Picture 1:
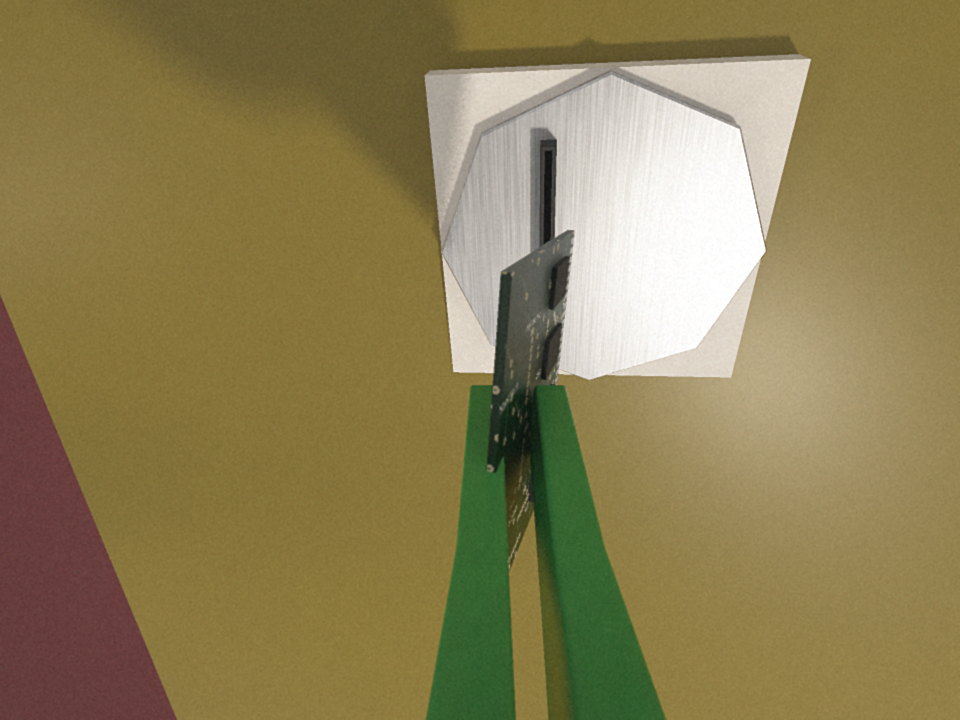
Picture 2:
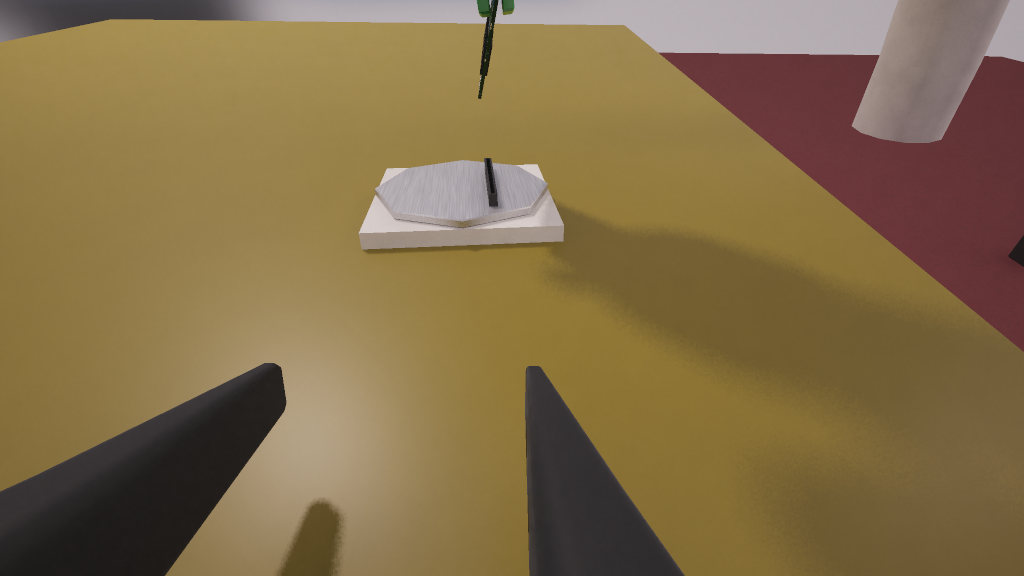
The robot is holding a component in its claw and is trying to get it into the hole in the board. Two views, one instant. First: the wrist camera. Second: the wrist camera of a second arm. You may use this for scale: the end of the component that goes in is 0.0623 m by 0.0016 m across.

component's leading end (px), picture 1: [556, 364]
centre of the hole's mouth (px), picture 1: [546, 255]
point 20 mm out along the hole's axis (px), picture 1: [546, 284]
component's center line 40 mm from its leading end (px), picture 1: [513, 439]
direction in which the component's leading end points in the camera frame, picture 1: [0.30, -0.32, 0.90]
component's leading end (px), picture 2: [482, 73]
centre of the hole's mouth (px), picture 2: [490, 174]
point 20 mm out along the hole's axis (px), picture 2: [489, 139]
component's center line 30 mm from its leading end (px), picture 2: [492, 12]
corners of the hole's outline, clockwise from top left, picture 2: [486, 158], [489, 158], [495, 192], [490, 193]
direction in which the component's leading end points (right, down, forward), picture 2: [-0.22, 0.68, 0.70]
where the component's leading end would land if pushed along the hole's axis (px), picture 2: [485, 172]
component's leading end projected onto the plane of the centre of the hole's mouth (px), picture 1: [555, 266]
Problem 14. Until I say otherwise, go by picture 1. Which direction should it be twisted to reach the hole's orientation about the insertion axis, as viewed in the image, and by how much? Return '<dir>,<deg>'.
counterclockwise,3
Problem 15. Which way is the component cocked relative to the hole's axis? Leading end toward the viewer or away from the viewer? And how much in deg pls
away, 16°
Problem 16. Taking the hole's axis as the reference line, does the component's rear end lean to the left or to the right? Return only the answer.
left
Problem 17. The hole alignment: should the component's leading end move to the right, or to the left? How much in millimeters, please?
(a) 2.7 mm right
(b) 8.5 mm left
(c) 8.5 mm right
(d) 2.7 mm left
d
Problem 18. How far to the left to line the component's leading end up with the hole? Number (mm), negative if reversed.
2.7
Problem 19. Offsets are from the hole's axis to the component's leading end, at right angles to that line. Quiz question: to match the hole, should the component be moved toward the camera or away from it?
Toward it
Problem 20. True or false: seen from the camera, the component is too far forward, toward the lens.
False
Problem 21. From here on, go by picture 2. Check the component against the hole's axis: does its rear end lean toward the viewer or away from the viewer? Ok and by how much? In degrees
toward, 15°
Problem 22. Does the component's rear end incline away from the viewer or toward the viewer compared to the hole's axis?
toward
